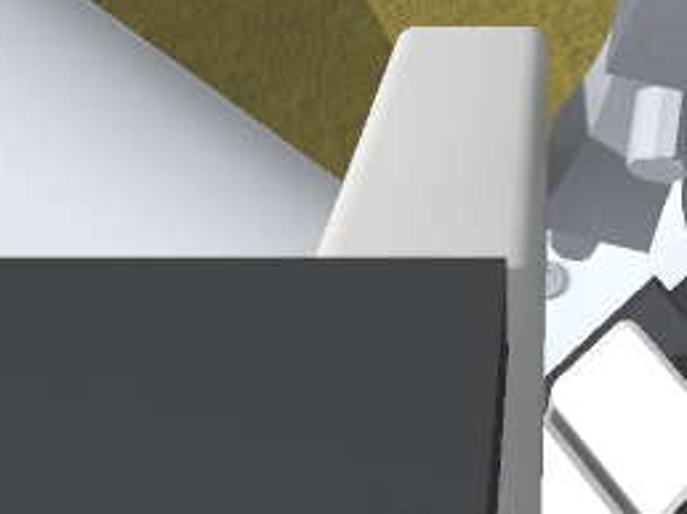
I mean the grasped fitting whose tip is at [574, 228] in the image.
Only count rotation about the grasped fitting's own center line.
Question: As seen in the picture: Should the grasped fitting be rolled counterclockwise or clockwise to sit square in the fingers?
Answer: Counterclockwise
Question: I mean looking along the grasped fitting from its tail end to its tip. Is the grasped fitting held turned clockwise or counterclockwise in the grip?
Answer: Clockwise
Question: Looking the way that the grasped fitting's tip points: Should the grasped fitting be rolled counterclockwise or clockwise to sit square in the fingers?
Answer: Counterclockwise
